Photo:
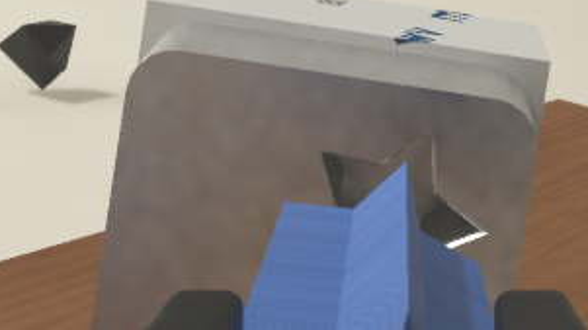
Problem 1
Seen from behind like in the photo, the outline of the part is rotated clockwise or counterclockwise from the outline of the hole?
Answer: counterclockwise
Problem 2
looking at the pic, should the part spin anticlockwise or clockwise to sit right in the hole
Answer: clockwise
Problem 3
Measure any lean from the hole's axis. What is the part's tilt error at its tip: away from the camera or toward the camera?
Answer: The tip is off by 5.6° away from the camera.
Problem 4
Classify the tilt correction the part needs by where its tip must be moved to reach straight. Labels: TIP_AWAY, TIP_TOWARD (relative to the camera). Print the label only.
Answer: TIP_TOWARD
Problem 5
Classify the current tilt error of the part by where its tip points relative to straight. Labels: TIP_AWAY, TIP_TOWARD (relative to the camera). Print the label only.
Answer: TIP_AWAY
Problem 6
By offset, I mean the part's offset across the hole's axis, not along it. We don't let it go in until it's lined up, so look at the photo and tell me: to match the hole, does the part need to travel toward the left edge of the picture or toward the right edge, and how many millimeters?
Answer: Toward the right edge, 1.5 mm
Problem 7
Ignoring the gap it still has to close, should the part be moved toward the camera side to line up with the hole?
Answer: No
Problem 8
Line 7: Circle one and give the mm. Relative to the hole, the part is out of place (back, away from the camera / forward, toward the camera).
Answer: Forward, toward the camera, 6.9 mm
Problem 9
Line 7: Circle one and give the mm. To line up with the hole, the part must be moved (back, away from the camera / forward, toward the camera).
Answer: Back, away from the camera, 6.9 mm
